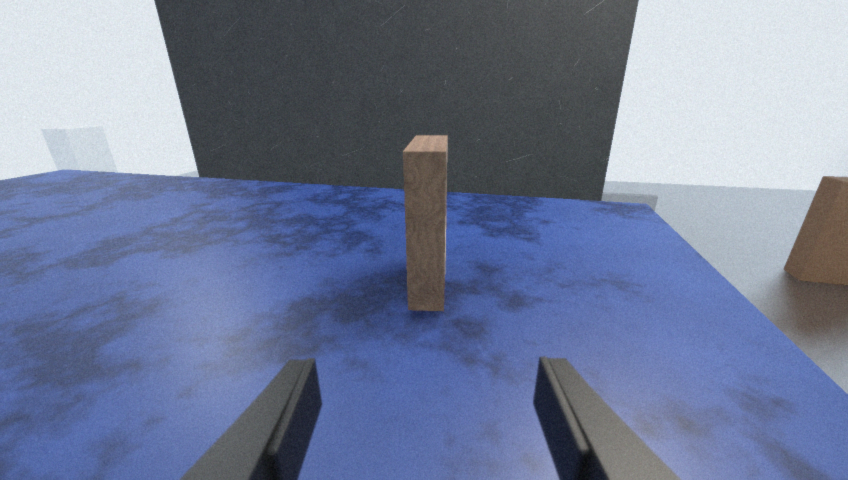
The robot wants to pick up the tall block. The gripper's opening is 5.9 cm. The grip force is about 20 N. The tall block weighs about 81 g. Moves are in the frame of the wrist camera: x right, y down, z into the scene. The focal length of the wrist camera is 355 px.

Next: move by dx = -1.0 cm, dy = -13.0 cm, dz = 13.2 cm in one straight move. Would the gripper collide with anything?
No

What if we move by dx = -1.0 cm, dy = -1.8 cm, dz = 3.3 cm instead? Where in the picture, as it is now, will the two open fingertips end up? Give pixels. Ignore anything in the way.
[319, 296] and [481, 295]

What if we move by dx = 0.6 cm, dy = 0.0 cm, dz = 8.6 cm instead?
[379, 314] and [494, 314]

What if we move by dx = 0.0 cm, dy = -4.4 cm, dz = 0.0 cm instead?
[319, 221] and [535, 219]

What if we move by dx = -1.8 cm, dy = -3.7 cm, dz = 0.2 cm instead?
[258, 246] and [469, 244]

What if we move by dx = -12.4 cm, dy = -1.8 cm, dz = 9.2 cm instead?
[136, 277] and [247, 276]

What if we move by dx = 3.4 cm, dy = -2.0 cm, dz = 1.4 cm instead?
[440, 300] and [628, 298]

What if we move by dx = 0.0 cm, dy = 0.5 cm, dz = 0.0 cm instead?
[319, 400] and [535, 399]

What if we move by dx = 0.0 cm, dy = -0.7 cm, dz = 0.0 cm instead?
[319, 354] and [535, 352]
